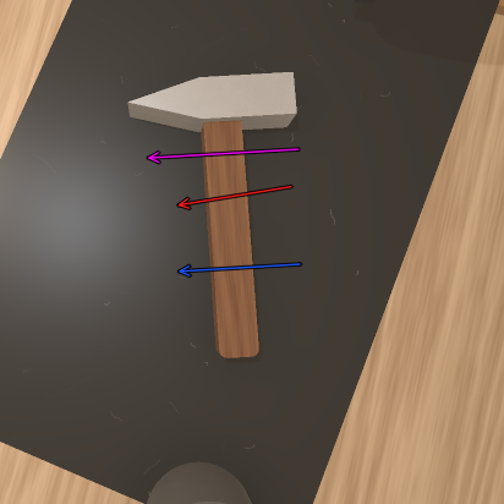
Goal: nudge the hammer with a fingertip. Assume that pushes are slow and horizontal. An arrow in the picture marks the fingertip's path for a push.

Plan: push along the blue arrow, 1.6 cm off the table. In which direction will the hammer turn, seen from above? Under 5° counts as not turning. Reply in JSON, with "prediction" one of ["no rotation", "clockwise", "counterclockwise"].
{"prediction": "clockwise"}

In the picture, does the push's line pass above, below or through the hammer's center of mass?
Below it

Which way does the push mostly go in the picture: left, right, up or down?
left

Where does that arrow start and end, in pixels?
From (300, 264) to (179, 271)
